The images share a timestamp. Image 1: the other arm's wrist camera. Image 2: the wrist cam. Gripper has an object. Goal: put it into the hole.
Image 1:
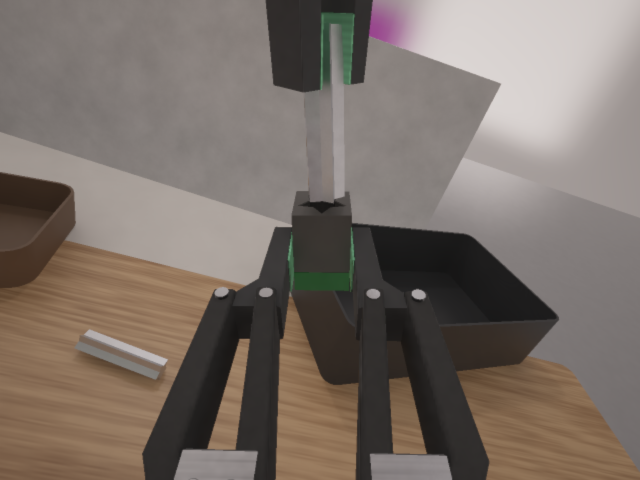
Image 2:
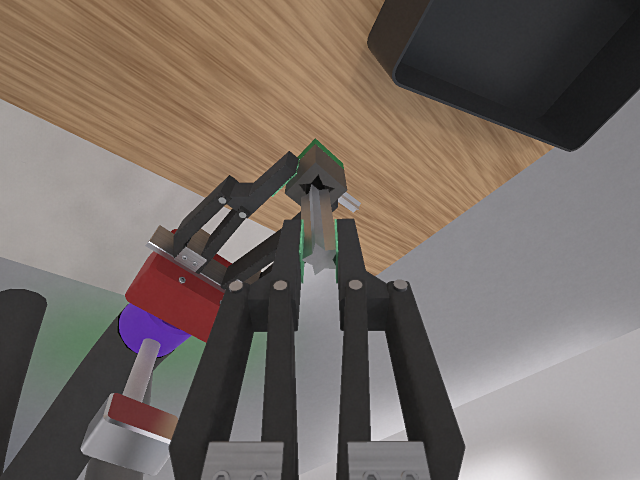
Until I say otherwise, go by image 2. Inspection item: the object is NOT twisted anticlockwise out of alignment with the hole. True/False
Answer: False
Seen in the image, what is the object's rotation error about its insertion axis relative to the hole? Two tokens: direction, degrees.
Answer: anticlockwise 24
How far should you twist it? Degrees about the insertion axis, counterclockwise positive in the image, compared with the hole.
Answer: -24
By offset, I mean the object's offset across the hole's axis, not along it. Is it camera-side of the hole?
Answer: No.
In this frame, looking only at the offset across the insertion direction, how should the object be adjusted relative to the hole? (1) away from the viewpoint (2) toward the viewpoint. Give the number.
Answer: 2
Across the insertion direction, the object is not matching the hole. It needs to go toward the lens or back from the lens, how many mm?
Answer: Toward the lens, 2 mm.
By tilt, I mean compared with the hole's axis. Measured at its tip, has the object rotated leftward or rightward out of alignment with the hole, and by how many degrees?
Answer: Leftward, 2°
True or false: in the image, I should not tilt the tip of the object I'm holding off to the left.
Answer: True
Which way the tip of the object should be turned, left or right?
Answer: It should be turned to the right.
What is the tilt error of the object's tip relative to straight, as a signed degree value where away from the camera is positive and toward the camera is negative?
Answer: +5°
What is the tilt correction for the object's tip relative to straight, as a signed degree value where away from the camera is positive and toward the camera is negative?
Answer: -5°
